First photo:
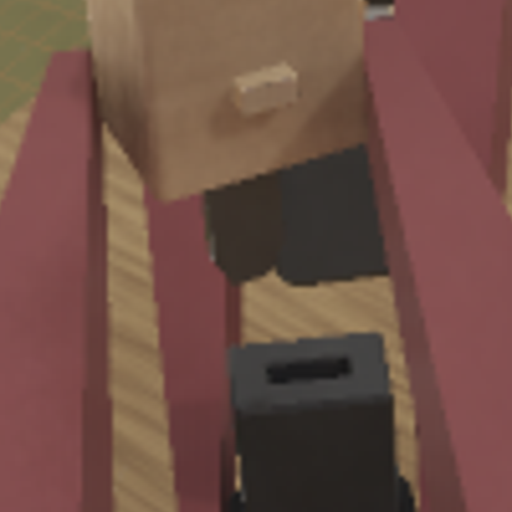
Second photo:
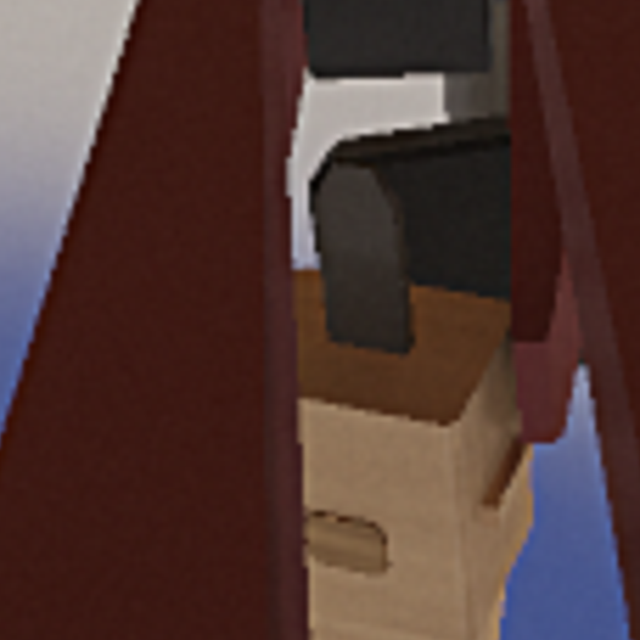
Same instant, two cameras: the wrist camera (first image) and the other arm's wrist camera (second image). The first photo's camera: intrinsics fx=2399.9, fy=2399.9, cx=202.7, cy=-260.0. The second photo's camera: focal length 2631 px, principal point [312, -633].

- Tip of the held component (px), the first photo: [249, 278]
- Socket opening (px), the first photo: [308, 369]
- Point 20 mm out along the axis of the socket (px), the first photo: [289, 153]
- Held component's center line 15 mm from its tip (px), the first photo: [232, 109]
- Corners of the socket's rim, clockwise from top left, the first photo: [266, 364], [347, 356], [350, 374], [268, 382]
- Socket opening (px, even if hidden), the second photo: [403, 46]
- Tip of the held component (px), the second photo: [353, 163]
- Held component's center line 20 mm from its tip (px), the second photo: [379, 423]
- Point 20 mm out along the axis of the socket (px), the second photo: [428, 301]
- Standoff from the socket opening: 6.6 mm
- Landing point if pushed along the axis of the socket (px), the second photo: [344, 76]
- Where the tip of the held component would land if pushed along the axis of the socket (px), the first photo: [256, 347]
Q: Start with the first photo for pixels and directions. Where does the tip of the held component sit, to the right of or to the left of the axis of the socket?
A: Left
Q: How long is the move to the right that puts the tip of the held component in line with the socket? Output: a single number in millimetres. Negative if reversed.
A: +3.8
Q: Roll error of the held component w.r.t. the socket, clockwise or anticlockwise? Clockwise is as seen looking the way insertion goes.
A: Anticlockwise
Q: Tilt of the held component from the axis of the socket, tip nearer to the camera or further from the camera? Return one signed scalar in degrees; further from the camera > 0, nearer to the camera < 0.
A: -2.6
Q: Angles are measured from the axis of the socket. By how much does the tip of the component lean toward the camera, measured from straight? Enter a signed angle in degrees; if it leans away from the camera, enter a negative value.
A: 2.6°
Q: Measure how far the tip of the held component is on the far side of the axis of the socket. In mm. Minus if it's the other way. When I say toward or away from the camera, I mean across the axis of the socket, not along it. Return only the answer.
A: +3.1
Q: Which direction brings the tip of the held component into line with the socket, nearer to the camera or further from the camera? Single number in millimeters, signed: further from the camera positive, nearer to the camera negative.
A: -3.1
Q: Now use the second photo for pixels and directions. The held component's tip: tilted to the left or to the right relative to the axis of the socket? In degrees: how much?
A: 0.2 deg right
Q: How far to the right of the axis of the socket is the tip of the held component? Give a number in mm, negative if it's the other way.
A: -4.0
